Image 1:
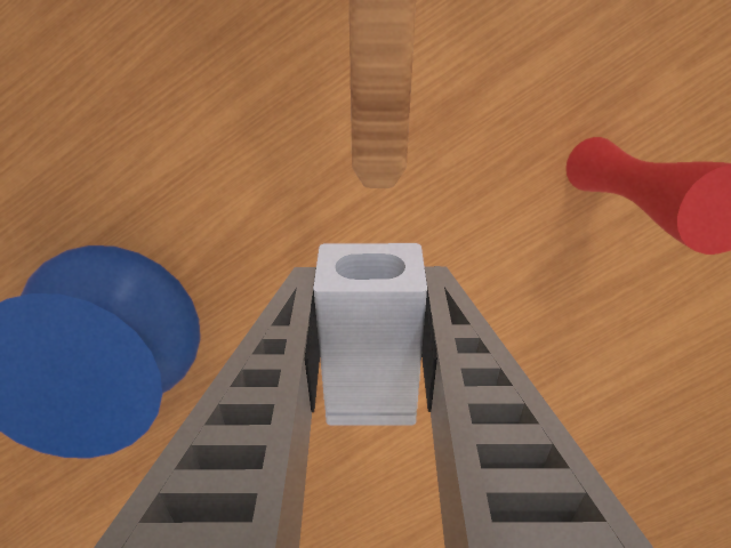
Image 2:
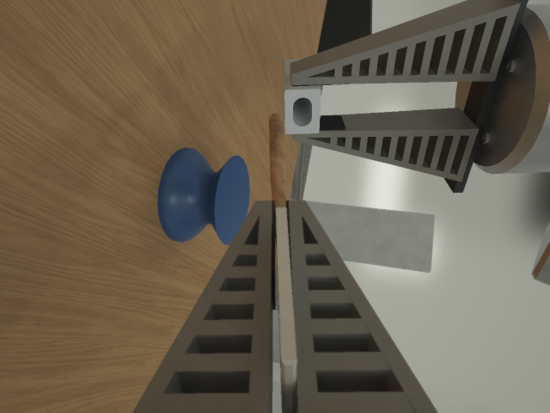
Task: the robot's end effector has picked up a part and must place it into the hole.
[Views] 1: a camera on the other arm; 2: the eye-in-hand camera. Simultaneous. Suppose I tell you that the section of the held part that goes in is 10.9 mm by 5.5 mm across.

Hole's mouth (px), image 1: (370, 266)
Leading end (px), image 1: (378, 184)
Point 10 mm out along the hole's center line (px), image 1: (370, 223)
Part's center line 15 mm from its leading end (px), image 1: (380, 111)
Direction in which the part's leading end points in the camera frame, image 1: [0.00, 0.78, 0.63]
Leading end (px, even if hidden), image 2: (275, 121)
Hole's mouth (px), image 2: (302, 112)
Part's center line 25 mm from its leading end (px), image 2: (276, 150)
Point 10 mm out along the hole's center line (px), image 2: (303, 122)
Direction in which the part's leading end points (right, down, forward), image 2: [-0.02, -0.61, 0.79]
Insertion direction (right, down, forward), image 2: [0.00, -0.62, 0.78]
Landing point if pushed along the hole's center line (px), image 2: (275, 109)
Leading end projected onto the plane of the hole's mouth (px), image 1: (378, 232)
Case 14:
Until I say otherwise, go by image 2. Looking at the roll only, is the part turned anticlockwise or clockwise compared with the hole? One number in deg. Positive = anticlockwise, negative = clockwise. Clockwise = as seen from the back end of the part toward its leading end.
-0.6
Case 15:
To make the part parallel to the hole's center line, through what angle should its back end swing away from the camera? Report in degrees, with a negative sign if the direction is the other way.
0.6
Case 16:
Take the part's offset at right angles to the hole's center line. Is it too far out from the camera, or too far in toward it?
Too far in toward the camera, 2.4 mm.
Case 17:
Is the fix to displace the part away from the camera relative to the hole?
Yes
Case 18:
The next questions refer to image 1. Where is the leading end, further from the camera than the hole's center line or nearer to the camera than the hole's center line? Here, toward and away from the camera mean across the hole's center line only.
Further
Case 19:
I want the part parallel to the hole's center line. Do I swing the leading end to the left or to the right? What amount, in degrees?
Right, 0.7 degrees
